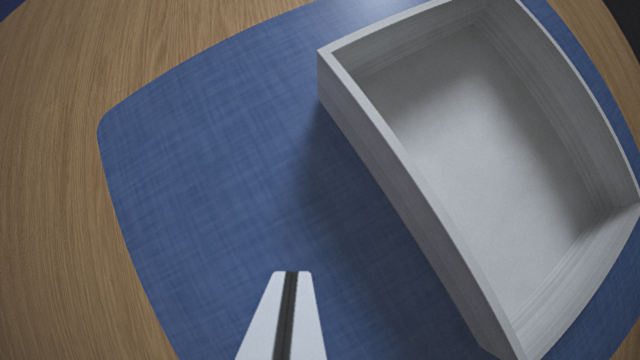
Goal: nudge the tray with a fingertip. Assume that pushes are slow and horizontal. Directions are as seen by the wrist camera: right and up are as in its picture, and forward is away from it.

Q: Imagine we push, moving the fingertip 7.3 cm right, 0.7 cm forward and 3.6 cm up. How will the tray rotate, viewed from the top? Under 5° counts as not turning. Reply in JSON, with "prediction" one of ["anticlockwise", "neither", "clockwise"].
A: {"prediction": "neither"}

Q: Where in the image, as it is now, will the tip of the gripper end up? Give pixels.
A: (478, 174)

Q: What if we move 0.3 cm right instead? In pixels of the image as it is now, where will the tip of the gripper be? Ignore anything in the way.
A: (301, 276)

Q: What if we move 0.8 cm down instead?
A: (293, 297)

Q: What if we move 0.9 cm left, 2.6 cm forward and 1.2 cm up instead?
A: (276, 231)
